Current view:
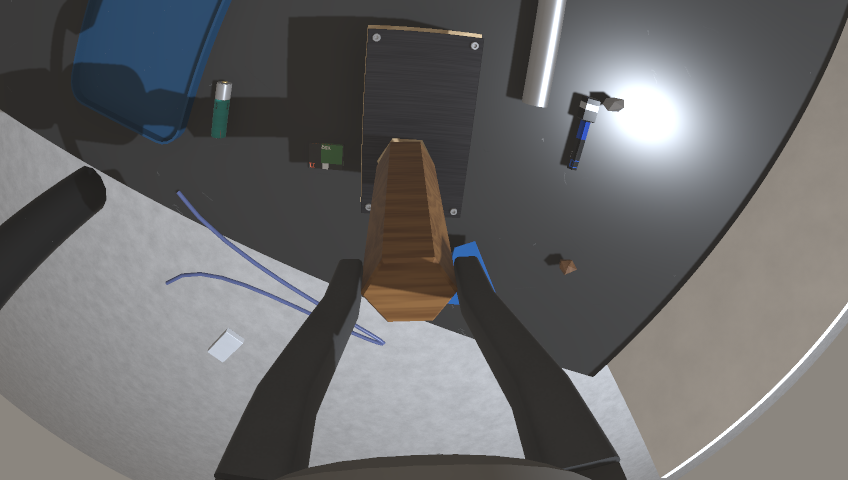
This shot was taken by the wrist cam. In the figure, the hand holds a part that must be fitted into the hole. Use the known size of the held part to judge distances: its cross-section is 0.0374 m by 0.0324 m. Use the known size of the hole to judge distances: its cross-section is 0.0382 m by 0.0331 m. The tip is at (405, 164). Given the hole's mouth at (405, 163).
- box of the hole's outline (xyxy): [378, 138, 433, 186]
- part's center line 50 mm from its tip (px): (406, 201)
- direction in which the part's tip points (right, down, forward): [-0.09, -0.56, 0.83]
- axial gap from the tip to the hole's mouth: 3 mm
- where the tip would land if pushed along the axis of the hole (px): (405, 163)
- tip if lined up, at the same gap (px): (405, 164)
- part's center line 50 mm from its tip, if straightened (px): (405, 195)
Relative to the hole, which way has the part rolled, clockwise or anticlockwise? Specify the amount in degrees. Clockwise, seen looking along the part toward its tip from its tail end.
anticlockwise, 4°
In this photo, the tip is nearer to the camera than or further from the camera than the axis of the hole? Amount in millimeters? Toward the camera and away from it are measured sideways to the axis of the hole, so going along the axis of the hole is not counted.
0 mm
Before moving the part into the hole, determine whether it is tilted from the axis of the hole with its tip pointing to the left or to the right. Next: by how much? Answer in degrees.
left, 1°
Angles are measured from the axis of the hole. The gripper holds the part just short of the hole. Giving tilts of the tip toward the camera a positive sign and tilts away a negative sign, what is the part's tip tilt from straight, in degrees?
+4°
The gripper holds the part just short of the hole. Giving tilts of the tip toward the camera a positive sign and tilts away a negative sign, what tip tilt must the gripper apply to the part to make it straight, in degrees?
-4°
